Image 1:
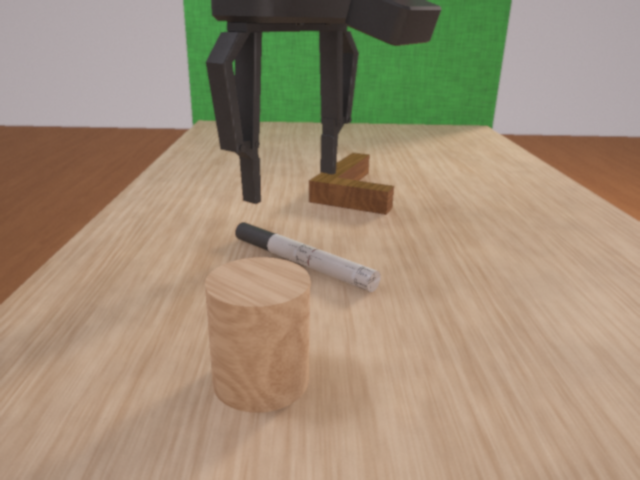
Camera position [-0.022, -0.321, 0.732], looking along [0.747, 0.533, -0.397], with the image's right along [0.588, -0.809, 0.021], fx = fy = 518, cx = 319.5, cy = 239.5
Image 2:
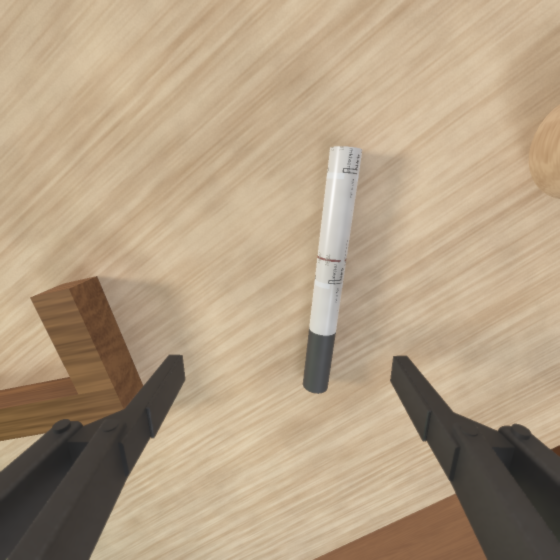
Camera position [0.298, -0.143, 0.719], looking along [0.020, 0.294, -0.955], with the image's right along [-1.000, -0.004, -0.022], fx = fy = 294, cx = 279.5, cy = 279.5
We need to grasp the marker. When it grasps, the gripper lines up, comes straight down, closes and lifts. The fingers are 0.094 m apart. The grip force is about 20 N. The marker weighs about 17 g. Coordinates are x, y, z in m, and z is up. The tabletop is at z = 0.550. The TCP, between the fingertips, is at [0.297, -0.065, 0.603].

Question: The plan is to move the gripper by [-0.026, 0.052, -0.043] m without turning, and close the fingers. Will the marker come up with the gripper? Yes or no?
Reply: No

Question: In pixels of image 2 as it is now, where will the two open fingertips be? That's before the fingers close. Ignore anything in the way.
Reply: [253, 399] and [400, 400]
